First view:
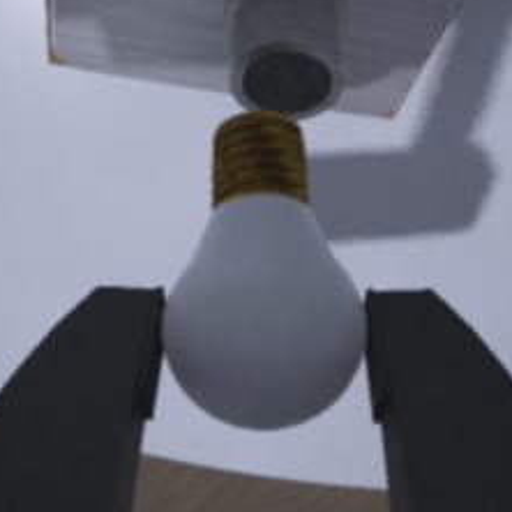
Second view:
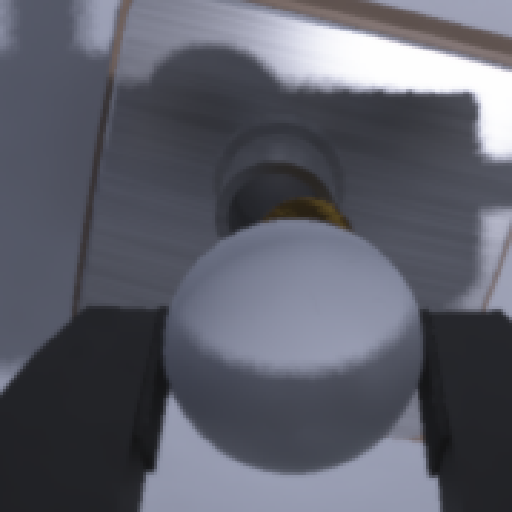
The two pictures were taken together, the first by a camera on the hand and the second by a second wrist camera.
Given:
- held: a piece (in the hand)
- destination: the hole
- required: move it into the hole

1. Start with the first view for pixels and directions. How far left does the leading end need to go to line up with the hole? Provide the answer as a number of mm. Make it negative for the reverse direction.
-4.4
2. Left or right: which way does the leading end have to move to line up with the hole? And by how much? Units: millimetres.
right, 4.4 mm
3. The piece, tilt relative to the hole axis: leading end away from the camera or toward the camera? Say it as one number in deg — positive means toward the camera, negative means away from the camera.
3
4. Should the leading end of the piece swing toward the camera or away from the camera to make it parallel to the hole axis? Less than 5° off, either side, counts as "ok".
ok
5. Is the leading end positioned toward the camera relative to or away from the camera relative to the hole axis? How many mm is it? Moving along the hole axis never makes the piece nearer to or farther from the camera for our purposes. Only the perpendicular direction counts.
away, 0.6 mm
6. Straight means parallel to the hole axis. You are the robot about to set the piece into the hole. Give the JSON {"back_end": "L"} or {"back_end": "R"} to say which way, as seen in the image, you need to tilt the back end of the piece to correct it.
{"back_end": "L"}
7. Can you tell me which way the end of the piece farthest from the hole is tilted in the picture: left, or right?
Right
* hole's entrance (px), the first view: (287, 84)
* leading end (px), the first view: (258, 136)
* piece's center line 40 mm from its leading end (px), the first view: (266, 411)
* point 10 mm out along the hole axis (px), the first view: (287, 133)
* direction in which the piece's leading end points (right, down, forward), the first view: [-0.03, -0.79, 0.61]
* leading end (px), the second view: (305, 243)
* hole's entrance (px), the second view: (275, 219)
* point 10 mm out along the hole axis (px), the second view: (273, 246)
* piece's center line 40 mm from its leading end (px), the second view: (287, 403)
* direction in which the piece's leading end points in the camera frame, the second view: [0.06, -0.14, 0.99]
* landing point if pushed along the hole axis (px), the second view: (305, 216)
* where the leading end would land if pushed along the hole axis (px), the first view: (259, 87)
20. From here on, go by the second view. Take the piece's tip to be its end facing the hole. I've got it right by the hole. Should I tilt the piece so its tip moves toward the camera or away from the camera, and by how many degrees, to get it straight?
Tip toward the camera, 3°
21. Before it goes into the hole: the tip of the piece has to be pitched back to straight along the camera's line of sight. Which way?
Toward the lens
